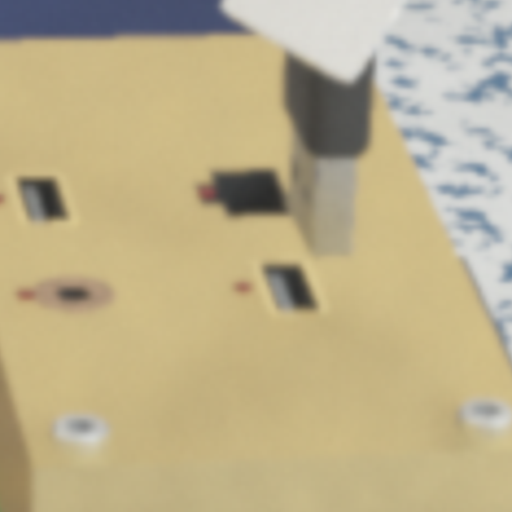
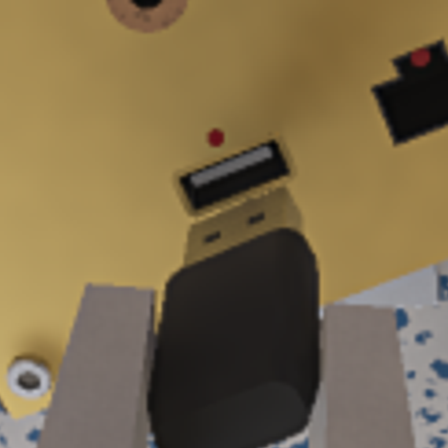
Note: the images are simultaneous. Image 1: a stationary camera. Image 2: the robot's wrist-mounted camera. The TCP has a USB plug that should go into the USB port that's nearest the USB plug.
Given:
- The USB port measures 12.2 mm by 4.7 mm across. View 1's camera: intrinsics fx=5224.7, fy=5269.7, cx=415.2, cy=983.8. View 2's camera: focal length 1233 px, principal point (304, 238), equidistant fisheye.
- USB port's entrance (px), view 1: (289, 287)
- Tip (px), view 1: (319, 232)
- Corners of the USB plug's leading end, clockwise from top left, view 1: (286, 208), (326, 206), (352, 256), (311, 258)
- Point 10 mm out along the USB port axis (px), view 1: (293, 200)
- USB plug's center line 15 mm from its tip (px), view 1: (326, 103)
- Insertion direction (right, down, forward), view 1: [-0.06, 0.84, 0.53]
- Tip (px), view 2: (245, 220)
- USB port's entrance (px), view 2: (234, 175)
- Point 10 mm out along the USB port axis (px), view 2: (233, 214)
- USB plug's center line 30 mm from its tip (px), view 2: (234, 374)
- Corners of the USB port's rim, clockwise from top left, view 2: (176, 177), (275, 138), (291, 173), (193, 212)
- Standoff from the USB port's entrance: 6 mm
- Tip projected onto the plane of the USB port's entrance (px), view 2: (245, 196)
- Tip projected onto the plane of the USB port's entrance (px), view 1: (316, 285)
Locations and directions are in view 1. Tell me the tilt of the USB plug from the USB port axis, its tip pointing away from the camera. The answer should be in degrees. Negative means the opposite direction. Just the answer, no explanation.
+2
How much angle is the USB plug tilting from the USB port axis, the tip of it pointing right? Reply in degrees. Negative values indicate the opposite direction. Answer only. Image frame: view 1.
-1
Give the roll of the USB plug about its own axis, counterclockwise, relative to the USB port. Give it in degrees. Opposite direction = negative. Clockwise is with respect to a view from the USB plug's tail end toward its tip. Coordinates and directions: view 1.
+3
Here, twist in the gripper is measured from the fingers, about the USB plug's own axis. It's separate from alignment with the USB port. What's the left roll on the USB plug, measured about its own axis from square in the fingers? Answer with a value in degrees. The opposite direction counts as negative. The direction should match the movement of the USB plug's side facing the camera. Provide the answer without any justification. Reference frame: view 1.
-31
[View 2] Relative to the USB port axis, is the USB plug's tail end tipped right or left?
Left
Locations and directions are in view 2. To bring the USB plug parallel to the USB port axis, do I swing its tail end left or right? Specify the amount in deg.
Right, 2°
